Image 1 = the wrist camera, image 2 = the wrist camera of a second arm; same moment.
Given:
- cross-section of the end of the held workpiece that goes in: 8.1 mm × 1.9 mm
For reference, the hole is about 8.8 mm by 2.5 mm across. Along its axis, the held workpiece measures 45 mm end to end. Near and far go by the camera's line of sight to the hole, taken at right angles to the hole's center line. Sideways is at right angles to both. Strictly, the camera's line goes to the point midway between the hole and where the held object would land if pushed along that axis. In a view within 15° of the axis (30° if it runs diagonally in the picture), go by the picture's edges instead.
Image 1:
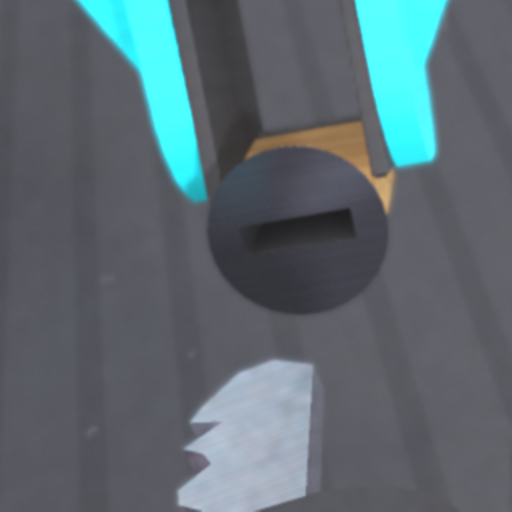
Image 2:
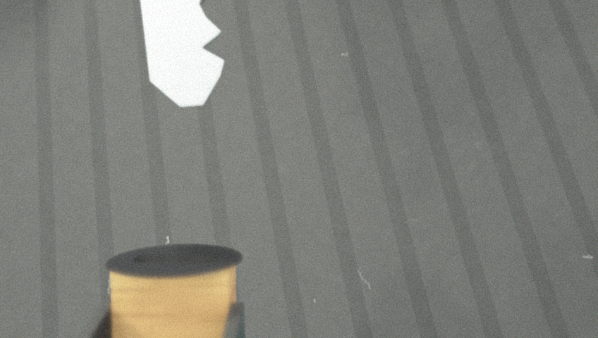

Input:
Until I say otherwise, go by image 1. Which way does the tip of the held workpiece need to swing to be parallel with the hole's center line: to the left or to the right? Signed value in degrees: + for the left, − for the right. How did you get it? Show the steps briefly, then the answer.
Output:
Tip at (261, 378)
10 mm back along its center line: (249, 457)
If it were straight, that would be at (234, 460)
The difference has a component of 14.0 px to the right
At about 17.46 px/mm, that's 14.0 / 17.46 = 0.8 mm
Its back end leans asin(0.8 / 10) = 5° that way, so its tip points to the left
Answer: -5
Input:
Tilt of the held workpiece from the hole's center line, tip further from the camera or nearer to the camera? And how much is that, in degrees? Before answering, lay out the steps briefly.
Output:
If it were straight, the held workpiece would be seen about 29° from end-on
It's seen about 27° from end-on
Its back end leans 29 - 27 = 2° nearer to the camera, so its tip points further from the camera
Answer: 2° further
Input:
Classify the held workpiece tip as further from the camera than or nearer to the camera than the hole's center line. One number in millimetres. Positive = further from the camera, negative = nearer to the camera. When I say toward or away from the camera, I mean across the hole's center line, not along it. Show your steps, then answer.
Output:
Image 1: tip at (261, 378), hole at (298, 232)
Image 2: tip at (191, 105), hole at (176, 259)
Let g be the gap along the axis, d the offset away from image 1's camera, and s the offset to the right in image 1
s ≈ 0.9 mm
In image 1 it looks 9.8 mm out along the axis: 0.38 g + 0.93 d - 0.01 s = 9.8
In image 2 it looks 16.7 mm out along the axis: 0.97 g + 0.18 d + 0.17 s = 16.7
Solving: g = 16.3 mm, d = 3.9 mm
Answer: 3.9
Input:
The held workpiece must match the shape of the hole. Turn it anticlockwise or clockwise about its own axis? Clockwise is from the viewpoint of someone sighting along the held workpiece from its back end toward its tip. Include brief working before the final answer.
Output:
Across its tip, its midline runs from (244, 385) to (278, 371)
Matched to the hole, that would run from (243, 382) to (279, 374)
So it's rolled about 9° anticlockwise
Answer: clockwise
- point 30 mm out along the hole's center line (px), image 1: (226, 430)
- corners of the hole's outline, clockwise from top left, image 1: (239, 226), (350, 207), (356, 237), (246, 256)
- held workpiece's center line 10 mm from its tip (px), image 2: (181, 14)
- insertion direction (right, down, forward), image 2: [0.00, 1.00, 0.08]
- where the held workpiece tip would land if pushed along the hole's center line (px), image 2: (194, 250)
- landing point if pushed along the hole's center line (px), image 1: (294, 280)
